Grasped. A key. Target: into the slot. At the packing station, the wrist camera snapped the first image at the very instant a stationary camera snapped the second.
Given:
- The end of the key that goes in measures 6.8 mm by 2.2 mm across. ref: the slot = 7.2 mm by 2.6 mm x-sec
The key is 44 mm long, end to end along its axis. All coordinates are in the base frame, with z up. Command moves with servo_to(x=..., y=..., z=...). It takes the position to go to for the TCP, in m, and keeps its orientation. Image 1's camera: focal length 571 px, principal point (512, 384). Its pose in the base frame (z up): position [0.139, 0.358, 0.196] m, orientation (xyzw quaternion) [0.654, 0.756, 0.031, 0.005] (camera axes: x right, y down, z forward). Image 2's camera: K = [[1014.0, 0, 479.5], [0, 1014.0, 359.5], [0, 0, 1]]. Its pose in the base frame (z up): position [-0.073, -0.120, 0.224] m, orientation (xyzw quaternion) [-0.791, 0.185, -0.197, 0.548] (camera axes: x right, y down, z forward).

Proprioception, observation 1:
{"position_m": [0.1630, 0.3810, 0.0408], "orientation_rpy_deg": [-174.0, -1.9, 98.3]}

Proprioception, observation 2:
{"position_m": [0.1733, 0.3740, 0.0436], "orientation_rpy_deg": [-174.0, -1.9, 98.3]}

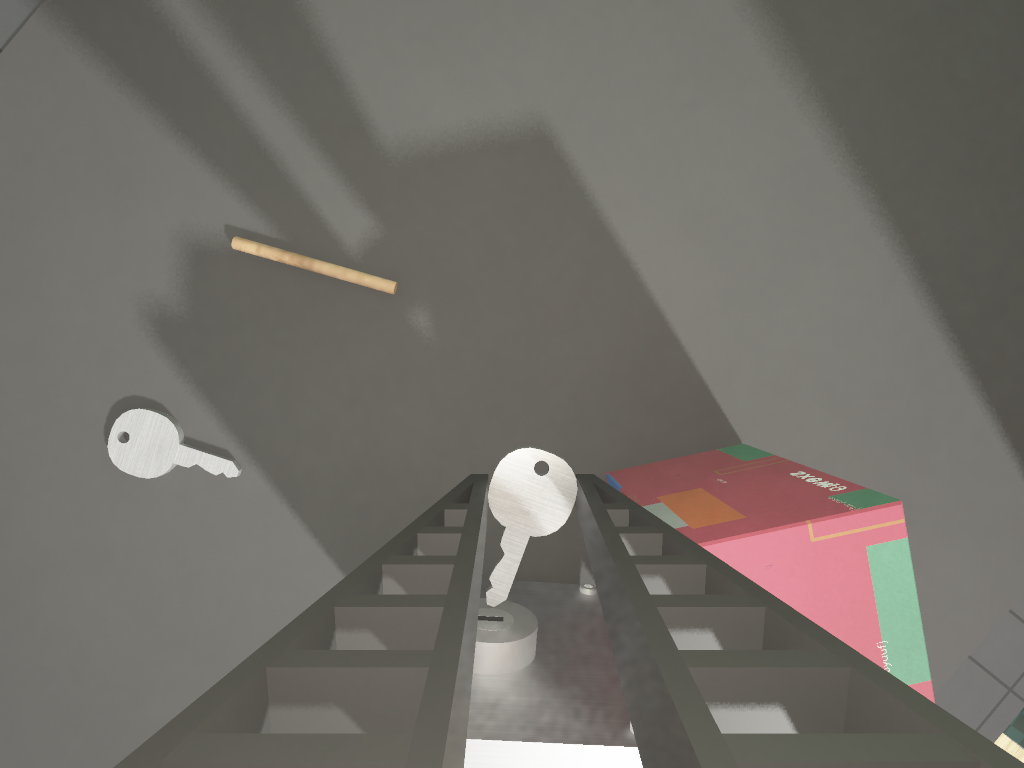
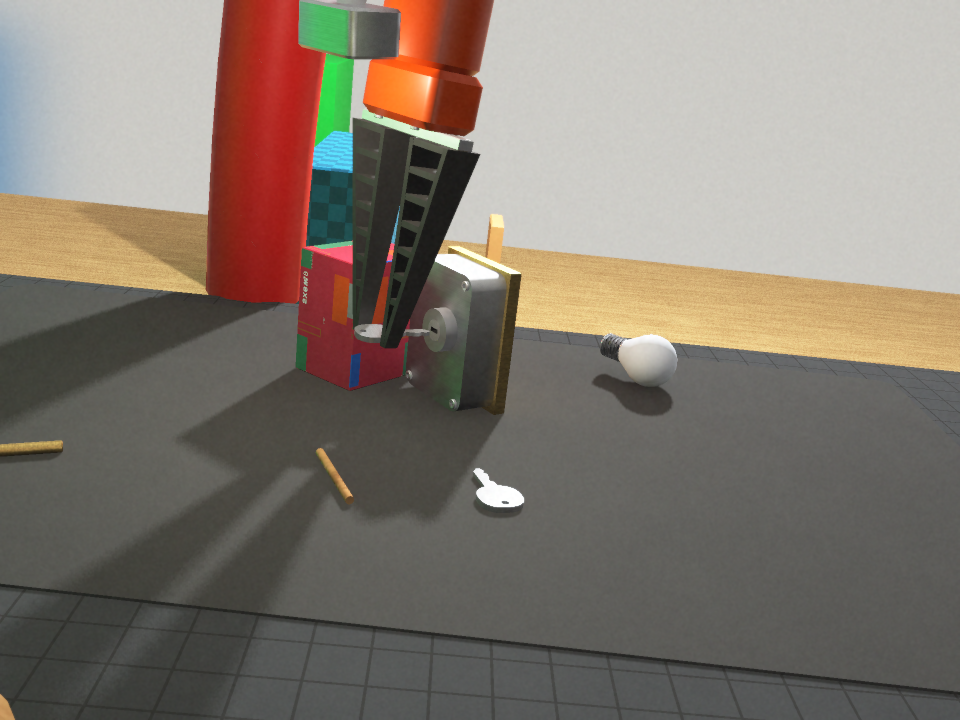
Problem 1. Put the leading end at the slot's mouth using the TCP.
servo_to(x=0.1767, y=0.3743, z=0.0449)
